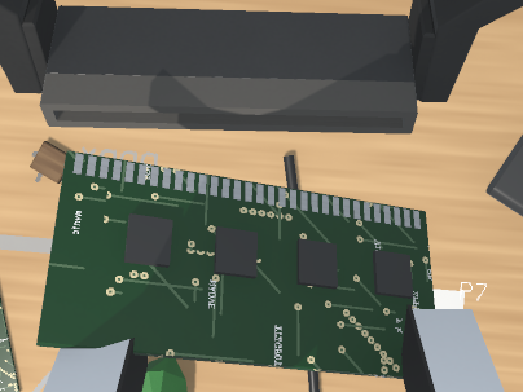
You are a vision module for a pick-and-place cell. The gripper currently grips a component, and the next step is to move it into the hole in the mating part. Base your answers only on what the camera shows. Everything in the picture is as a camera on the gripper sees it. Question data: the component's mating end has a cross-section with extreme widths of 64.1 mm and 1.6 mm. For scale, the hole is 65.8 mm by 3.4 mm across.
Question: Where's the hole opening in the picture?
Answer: (231, 119)
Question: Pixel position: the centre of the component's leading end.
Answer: (258, 184)
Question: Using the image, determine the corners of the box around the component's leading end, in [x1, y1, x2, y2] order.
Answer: [73, 150, 420, 213]
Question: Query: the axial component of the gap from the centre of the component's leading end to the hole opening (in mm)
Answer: 17.4 mm
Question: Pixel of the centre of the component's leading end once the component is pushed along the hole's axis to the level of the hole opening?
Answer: (260, 102)
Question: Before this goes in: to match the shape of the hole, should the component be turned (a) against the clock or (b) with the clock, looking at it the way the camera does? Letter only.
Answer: a
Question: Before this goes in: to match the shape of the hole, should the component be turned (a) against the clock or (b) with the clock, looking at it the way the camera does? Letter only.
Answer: a
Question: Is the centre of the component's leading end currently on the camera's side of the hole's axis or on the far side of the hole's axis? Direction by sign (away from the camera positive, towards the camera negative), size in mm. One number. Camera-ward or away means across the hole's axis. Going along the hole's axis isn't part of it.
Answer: -5.7
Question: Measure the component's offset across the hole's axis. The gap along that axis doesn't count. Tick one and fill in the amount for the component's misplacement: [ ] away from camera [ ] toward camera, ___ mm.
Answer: Toward camera, 5.7 mm
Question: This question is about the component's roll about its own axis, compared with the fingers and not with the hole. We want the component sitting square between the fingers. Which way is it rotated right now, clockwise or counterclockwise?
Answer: Right now it's rotated clockwise, by 17.7°.
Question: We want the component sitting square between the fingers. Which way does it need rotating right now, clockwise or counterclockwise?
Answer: It needs rotating counterclockwise, by 17.7°.
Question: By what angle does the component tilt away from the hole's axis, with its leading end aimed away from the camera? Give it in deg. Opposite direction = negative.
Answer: -1.3
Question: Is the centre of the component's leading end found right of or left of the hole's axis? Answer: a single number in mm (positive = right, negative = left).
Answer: 5.2
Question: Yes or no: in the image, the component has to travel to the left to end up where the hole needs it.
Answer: Yes
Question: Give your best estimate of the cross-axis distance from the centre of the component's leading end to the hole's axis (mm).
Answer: 7.7 mm
